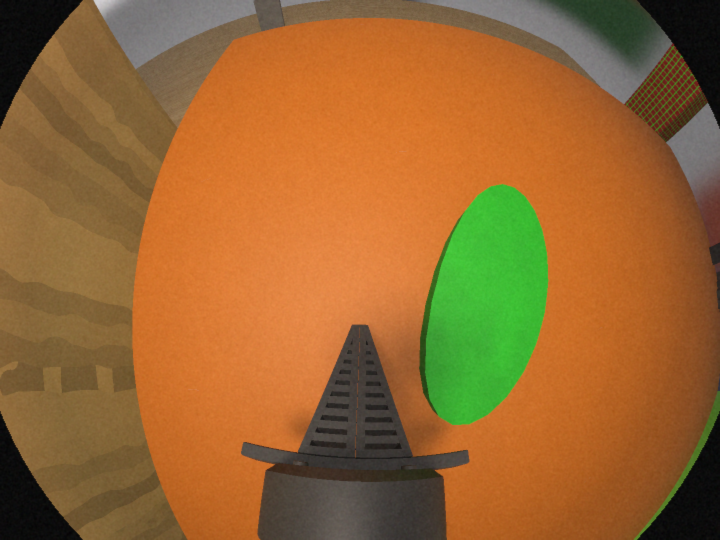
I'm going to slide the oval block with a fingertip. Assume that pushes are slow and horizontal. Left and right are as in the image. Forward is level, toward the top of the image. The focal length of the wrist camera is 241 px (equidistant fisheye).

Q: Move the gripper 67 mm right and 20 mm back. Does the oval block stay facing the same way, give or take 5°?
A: No
